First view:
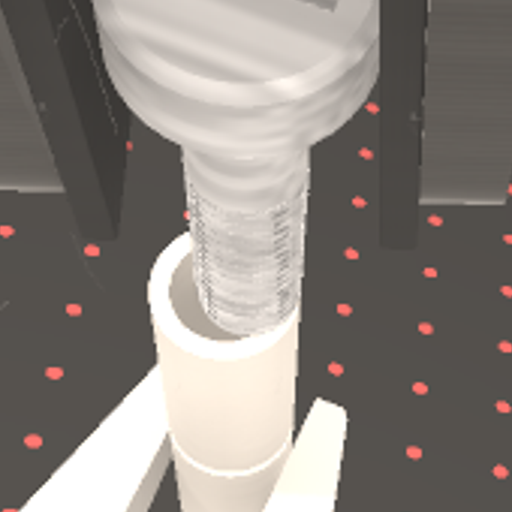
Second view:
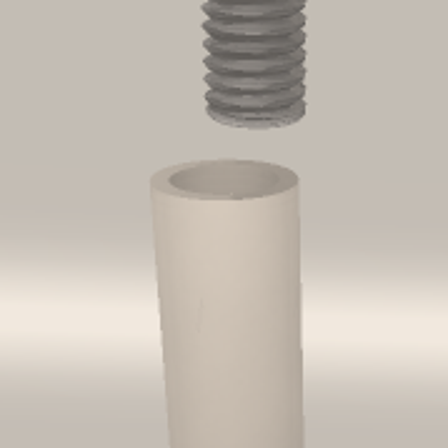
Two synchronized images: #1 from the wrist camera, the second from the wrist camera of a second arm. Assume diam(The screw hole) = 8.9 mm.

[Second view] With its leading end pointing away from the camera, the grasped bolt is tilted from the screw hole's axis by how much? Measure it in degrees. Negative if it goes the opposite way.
4

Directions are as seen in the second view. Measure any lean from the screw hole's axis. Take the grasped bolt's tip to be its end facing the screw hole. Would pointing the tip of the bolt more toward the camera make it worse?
No

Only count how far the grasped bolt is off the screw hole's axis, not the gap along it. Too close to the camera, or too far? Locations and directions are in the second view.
Too close.

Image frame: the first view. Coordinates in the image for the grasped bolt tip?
(249, 289)

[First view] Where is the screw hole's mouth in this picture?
(224, 290)

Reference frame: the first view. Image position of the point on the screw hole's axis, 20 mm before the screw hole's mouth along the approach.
(218, 156)

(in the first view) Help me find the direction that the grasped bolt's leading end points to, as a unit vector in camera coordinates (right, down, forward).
[-0.08, 0.25, 0.96]

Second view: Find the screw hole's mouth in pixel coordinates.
(224, 179)

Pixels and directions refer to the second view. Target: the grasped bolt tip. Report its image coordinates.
(255, 114)

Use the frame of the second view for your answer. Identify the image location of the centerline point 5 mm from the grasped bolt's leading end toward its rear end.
(254, 46)

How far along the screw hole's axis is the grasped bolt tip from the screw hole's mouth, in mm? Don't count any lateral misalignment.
5.5 mm

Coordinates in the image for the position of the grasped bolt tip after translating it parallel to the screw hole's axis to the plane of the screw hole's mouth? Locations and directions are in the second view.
(258, 184)

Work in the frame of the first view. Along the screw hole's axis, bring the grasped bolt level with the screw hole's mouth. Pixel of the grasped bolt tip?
(249, 320)
